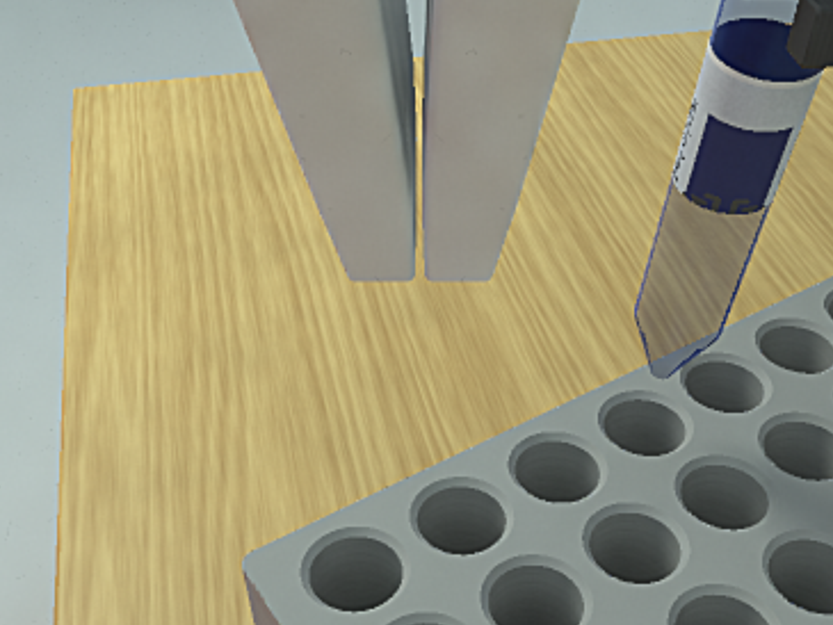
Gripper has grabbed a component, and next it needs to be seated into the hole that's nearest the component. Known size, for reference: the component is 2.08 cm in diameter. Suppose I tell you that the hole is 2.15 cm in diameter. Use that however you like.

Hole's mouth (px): (645, 422)
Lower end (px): (660, 371)
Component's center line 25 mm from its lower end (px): (685, 298)
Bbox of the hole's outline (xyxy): [604, 394, 686, 451]
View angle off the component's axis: 44°
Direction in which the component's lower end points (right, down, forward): [-0.05, 0.60, 0.80]
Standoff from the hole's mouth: 17.7 mm
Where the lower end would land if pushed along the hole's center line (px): (649, 422)
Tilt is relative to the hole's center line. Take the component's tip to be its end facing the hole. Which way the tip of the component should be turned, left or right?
It should be turned to the right.
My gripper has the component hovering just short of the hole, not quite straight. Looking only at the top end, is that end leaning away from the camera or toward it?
Toward the camera.
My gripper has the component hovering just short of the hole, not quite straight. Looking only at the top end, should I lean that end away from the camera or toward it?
Away from the camera.
